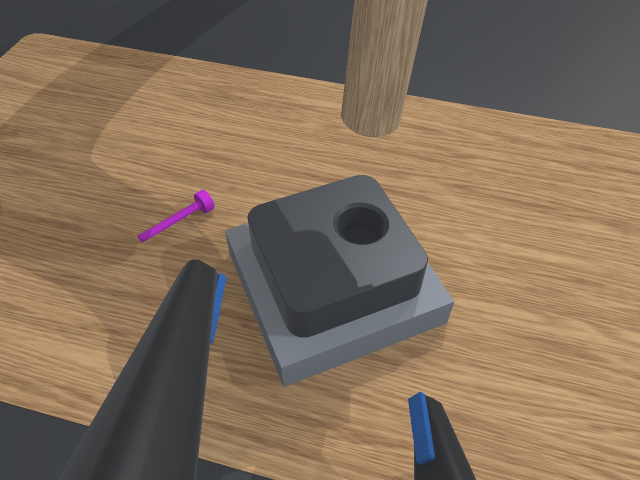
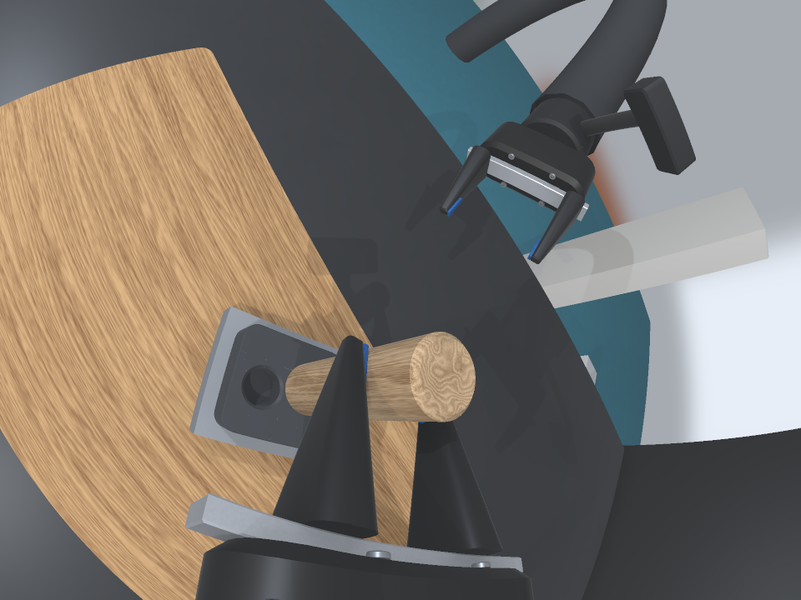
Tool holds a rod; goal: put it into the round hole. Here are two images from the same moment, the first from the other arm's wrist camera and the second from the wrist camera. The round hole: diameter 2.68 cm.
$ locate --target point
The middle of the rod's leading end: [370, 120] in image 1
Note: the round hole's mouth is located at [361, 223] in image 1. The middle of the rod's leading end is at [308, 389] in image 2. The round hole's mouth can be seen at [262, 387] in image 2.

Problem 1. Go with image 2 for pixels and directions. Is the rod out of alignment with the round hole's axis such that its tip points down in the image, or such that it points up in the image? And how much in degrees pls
down, 2°
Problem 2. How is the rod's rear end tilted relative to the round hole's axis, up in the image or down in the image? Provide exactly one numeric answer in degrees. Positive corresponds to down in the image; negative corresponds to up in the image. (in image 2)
-2
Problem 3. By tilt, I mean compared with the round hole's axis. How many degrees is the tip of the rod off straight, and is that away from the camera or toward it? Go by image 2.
3°, away from the camera
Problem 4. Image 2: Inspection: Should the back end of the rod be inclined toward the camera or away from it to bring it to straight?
The back end should be inclined 3° away from the camera.
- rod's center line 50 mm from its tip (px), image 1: [388, 14]
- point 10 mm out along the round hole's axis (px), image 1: [362, 210]
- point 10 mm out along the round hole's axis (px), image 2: [267, 387]
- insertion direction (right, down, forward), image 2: [-0.64, 0.19, 0.75]
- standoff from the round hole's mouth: 70.1 mm
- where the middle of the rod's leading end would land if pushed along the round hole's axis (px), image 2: [262, 387]
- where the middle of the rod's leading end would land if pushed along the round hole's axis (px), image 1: [361, 223]
